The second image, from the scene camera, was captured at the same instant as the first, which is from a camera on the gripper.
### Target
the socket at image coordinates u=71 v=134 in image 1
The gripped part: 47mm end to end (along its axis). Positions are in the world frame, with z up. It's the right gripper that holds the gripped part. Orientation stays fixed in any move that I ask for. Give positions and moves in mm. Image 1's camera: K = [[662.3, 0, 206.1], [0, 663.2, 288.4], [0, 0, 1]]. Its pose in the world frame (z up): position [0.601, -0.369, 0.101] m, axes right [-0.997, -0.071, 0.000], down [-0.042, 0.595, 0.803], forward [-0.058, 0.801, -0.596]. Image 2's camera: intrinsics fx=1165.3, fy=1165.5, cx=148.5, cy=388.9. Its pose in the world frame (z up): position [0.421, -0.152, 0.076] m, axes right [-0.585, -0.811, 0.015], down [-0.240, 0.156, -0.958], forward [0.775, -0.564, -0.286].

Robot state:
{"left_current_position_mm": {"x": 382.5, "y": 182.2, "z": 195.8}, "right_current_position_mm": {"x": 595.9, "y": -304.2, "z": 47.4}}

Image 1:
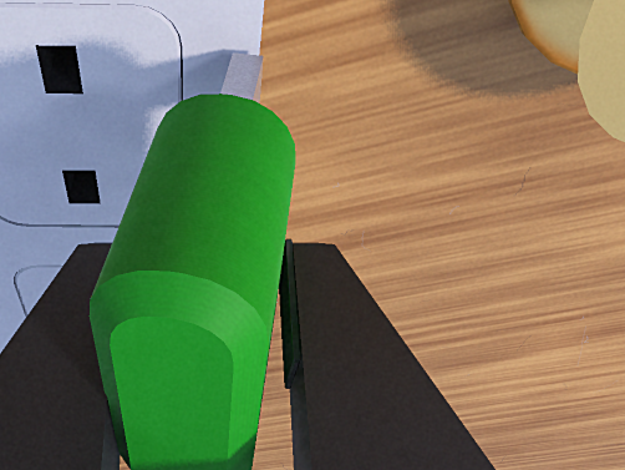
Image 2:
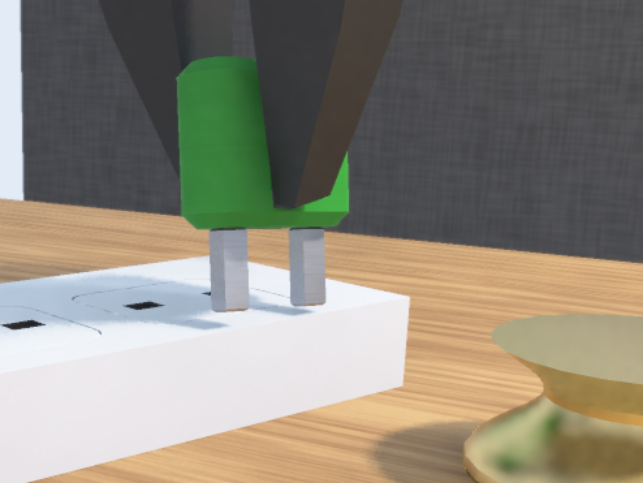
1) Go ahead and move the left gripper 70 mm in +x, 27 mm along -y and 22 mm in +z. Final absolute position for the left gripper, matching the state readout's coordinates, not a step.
{"x": 452.5, "y": 155.2, "z": 217.8}
